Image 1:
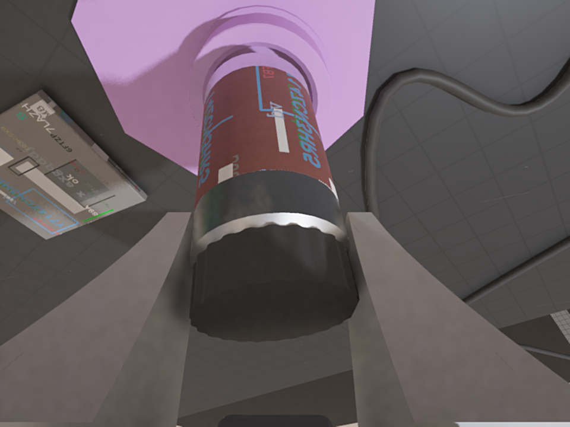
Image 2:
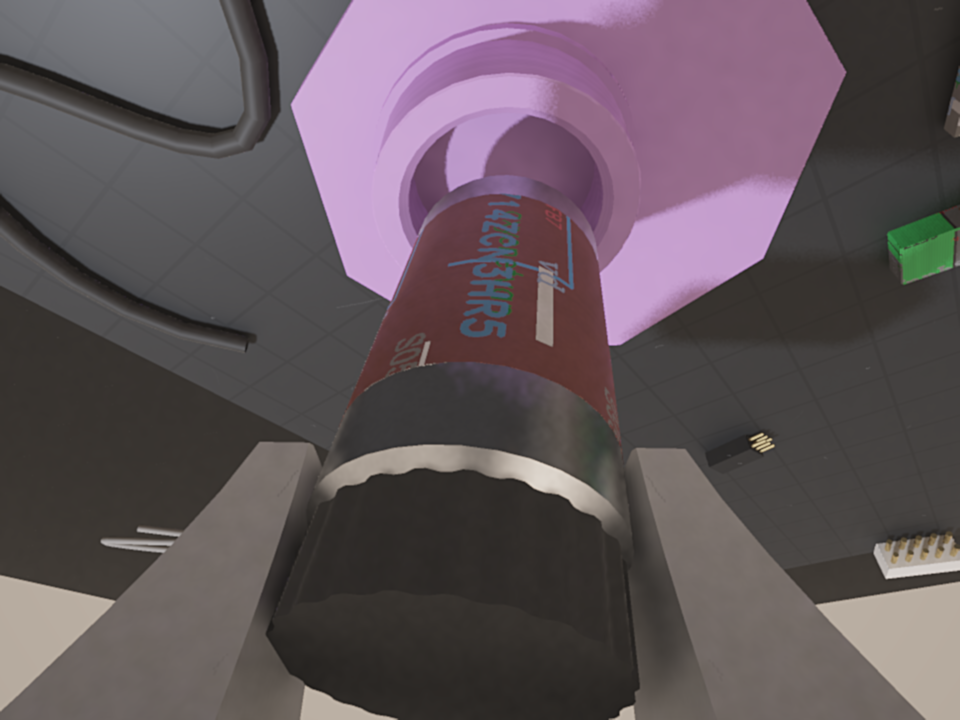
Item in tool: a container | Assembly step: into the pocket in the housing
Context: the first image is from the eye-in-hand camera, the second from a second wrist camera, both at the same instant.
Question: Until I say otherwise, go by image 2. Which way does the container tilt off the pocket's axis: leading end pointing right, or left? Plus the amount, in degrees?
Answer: 5.1 degrees right
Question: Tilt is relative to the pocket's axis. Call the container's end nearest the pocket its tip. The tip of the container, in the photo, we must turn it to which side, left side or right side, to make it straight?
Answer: left
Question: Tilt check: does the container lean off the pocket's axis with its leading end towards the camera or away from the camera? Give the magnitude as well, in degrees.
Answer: 9.2 degrees away
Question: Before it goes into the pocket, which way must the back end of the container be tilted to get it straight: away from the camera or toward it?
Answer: The back end must be tilted 9.2° away from the camera.
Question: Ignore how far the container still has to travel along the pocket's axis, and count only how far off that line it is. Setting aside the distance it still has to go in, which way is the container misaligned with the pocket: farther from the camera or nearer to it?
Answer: Farther
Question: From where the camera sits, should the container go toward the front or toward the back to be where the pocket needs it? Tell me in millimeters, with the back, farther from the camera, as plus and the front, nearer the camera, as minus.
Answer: -5.3 mm
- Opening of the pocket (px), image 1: (260, 104)
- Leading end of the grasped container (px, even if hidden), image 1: (257, 102)
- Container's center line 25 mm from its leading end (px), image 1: (261, 144)
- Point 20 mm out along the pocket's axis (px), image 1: (257, 128)
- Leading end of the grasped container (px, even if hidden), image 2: (506, 259)
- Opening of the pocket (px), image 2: (505, 214)
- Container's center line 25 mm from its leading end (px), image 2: (496, 327)
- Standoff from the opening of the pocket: 9.0 mm
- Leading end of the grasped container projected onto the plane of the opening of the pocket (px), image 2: (505, 234)
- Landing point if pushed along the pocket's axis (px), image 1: (259, 92)
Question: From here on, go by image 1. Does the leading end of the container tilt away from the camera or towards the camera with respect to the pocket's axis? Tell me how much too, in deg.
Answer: 7.5 degrees towards
